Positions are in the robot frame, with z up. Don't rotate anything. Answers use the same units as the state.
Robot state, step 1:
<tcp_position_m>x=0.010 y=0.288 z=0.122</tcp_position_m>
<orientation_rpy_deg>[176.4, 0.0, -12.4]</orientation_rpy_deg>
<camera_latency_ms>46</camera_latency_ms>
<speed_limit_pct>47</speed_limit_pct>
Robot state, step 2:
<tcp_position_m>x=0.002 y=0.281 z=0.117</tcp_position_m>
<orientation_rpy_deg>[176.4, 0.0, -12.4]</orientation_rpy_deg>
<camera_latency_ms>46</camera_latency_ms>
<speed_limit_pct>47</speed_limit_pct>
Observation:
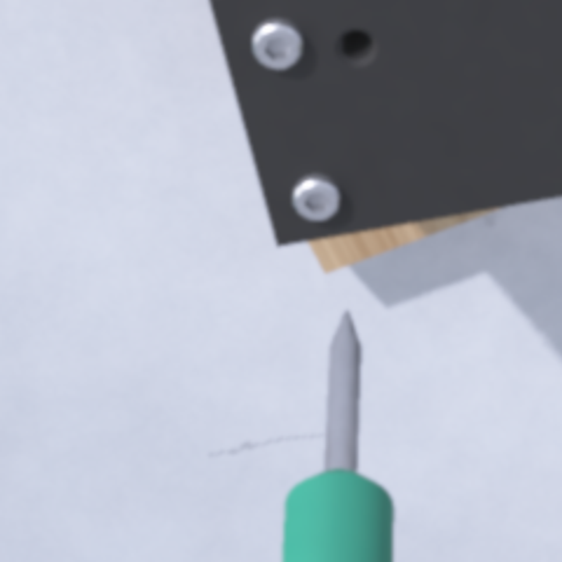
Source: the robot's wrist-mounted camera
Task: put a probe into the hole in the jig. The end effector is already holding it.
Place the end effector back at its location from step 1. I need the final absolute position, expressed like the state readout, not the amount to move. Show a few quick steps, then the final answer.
Now at x=0.002 y=0.281 z=0.117
Move by x=0.008 y=0.007 z=0.005
x: 0.002 + 0.008 = 0.010
y: 0.281 + 0.007 = 0.288
z: 0.117 + 0.005 = 0.122
So: x=0.010 y=0.288 z=0.122
